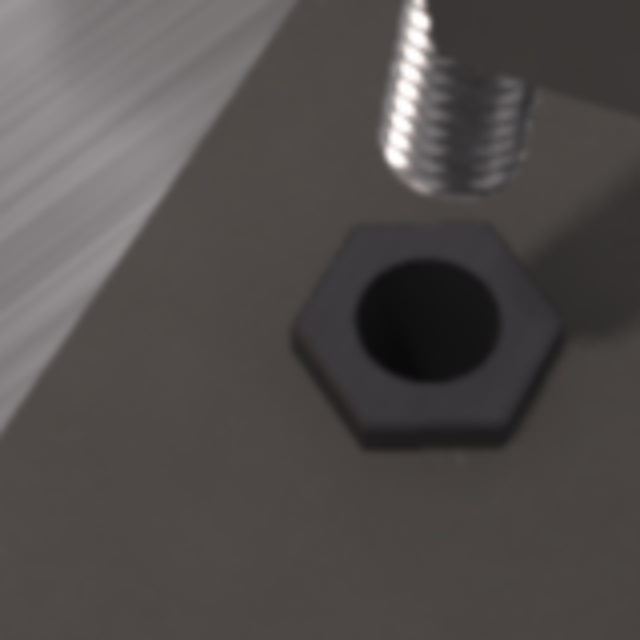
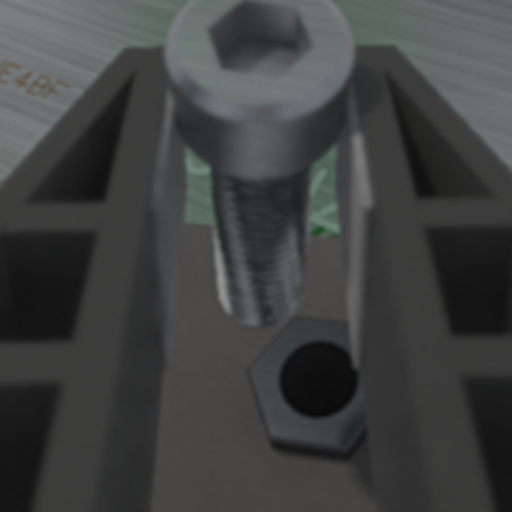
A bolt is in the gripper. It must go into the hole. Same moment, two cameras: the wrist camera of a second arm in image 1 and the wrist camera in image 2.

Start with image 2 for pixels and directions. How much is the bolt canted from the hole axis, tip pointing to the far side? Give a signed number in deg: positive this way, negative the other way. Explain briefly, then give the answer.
If it were straight, the bolt would be seen about 32° from end-on
It's seen about 26° from end-on
Its rear end leans 32 - 26 = 6° to the near side, so its tip points to the far side
So: 6
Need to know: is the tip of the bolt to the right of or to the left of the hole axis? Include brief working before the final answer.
Tip at [261, 289], hole at [318, 378]
Gap along the axis ≈ 26.8 mm
Pushed straight in, it lands at [292, 394]
Its miss has a component of 29.5 px left
Scale that way ≈ 7.47 px/mm
Offset = 29.5 / 7.47 = 3.9 mm
So: Left
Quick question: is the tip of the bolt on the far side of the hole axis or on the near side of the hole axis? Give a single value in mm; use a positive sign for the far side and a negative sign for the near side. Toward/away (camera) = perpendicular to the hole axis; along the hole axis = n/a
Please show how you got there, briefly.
Image 2: tip at [261, 289], hole at [318, 378]
Image 1: tip at [451, 150], hole at [428, 320]
Let g be the gap along the axis, d the offset away from image 2's camera, and s the offset to the right in image 2
s ≈ -3.9 mm
In image 2 it looks 10.8 mm out along the axis: 0.44 g + 0.9 d + 0.03 s = 10.8
In image 1 it looks 11.3 mm out along the axis: 0.55 g + 0.84 s = 11.3
Solving: g = 26.5 mm, d = -0.8 mm
So: -0.8
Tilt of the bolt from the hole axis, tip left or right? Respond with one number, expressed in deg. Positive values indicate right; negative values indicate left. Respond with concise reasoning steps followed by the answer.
Tip at [261, 289]
30 mm back along its center line: [260, 144]
If it were straight, that would be at [213, 125]
The difference has a component of 40.5 px right
At about 10.66 px/mm, that's 40.5 / 10.66 = 3.8 mm
Its rear end leans asin(3.8 / 30) = 7° that way, so its tip points left
So: -7
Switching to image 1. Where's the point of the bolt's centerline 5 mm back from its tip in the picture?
[461, 99]
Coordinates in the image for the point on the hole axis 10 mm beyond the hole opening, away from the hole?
[431, 243]
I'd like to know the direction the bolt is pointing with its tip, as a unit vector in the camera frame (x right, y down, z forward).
[-0.11, 0.78, 0.61]
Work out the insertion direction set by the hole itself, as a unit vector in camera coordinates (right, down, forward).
[0.01, 0.71, 0.70]
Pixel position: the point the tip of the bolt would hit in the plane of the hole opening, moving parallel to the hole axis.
[441, 367]
